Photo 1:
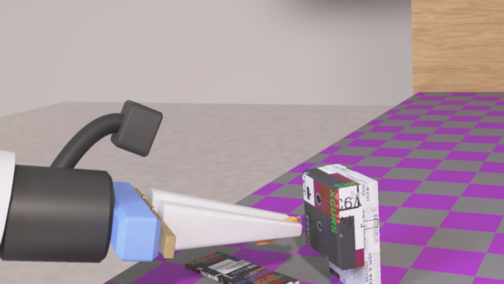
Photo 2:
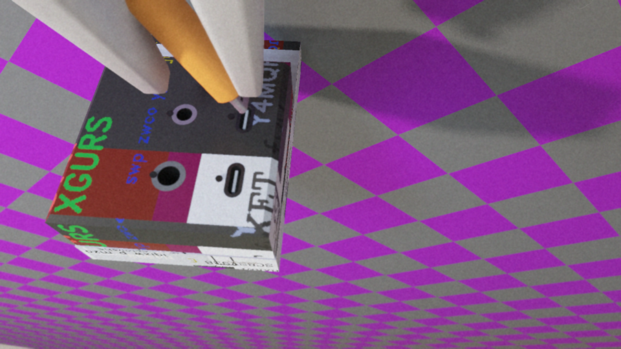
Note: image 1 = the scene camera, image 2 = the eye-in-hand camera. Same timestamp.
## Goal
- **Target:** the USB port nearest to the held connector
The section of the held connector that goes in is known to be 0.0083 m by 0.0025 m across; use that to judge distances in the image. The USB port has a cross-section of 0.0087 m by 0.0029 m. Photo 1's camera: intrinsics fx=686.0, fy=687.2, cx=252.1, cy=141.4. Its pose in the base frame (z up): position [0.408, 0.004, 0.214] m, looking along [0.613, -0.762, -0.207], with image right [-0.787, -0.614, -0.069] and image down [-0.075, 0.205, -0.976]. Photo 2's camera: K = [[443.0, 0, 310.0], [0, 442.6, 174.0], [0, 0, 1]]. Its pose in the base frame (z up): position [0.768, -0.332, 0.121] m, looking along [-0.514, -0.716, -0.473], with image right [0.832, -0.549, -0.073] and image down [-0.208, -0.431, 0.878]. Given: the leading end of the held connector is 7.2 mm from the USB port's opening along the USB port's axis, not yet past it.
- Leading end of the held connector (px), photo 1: (300, 220)
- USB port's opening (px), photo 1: (309, 219)
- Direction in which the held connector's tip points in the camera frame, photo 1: [0.72, -0.21, 0.66]
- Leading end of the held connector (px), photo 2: (245, 102)
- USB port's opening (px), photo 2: (245, 117)
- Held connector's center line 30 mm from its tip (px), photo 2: (174, 23)
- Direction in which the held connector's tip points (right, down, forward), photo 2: [0.42, 0.47, 0.77]
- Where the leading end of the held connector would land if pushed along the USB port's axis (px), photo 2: (248, 117)
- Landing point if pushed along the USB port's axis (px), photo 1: (309, 219)
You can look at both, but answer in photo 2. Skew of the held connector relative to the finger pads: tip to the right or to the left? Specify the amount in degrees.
Right, 24.6°
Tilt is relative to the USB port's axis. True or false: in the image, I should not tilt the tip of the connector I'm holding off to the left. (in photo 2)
False
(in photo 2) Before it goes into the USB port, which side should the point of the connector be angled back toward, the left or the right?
It should be angled back toward the left.
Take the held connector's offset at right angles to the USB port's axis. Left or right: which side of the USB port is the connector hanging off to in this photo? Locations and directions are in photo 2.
right
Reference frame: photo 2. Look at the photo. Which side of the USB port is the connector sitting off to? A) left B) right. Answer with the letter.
B
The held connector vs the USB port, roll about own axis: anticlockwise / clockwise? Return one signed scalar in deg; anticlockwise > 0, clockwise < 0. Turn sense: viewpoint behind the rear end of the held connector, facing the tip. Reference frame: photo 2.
1.3
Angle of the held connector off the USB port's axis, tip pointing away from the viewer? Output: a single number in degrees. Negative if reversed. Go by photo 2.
-9.5
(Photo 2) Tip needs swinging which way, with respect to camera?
Away from the camera.
